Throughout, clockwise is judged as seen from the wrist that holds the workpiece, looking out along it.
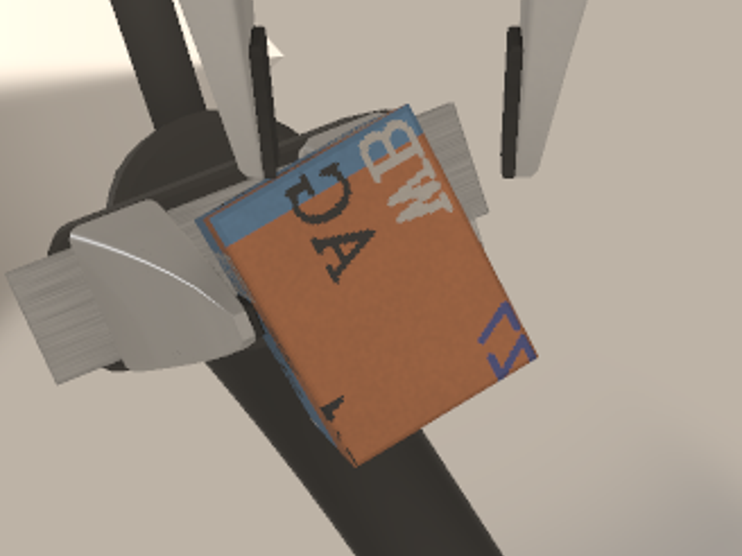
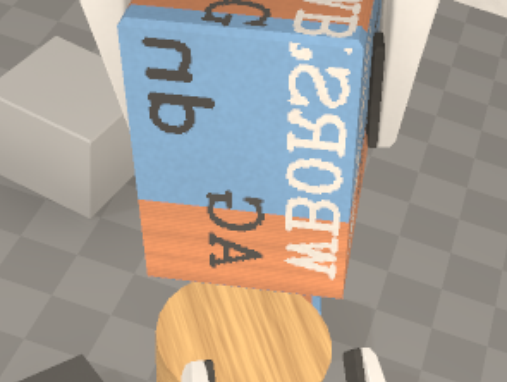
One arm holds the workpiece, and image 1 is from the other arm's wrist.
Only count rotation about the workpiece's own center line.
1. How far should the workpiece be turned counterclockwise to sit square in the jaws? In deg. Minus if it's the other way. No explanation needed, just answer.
9

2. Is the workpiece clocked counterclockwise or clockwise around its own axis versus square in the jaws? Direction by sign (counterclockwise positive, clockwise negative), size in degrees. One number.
-9
